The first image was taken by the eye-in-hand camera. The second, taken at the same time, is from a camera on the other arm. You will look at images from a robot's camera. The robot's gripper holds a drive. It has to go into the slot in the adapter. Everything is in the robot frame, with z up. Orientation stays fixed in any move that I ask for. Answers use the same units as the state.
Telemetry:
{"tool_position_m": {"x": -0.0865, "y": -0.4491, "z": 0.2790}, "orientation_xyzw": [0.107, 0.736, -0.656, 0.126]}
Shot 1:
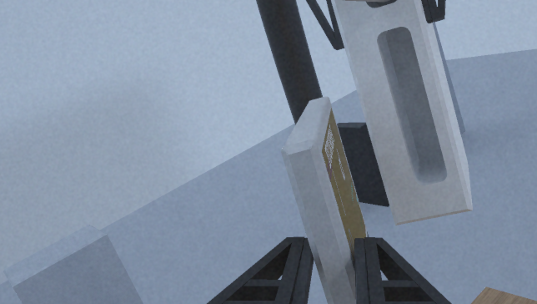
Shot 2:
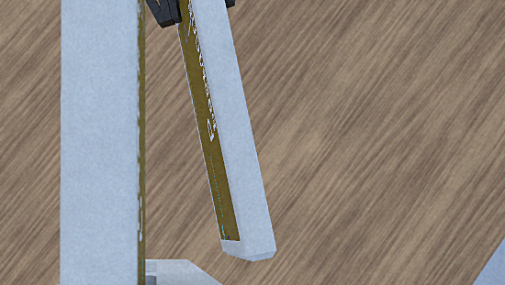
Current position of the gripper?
{"x": -0.0865, "y": -0.4491, "z": 0.2790}
